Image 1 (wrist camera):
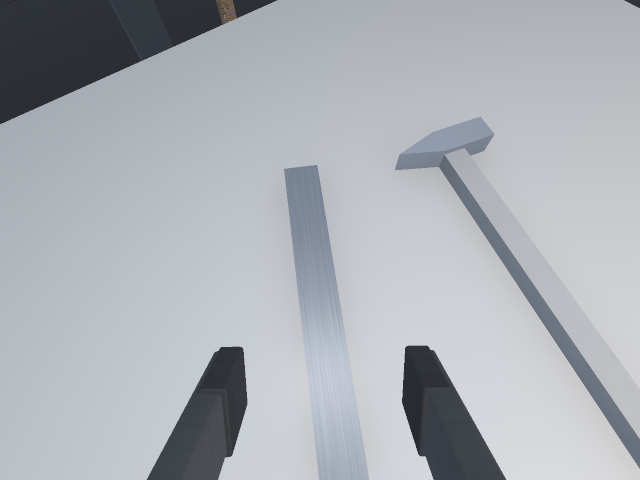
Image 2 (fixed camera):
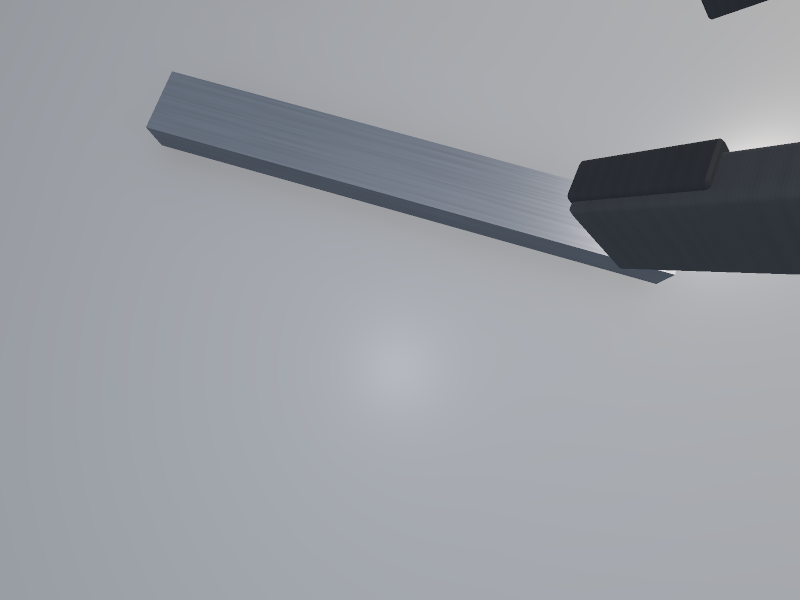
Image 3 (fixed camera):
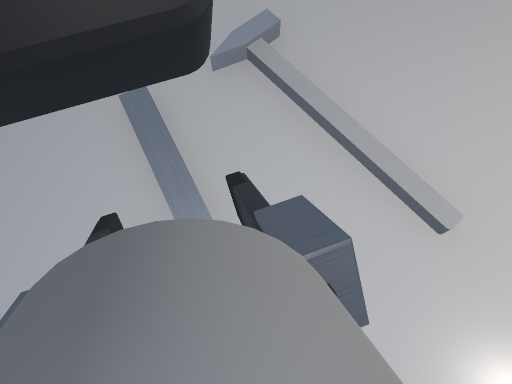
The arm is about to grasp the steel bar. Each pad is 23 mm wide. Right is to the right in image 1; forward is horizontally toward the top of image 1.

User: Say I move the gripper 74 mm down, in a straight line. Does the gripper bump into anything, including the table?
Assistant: No.
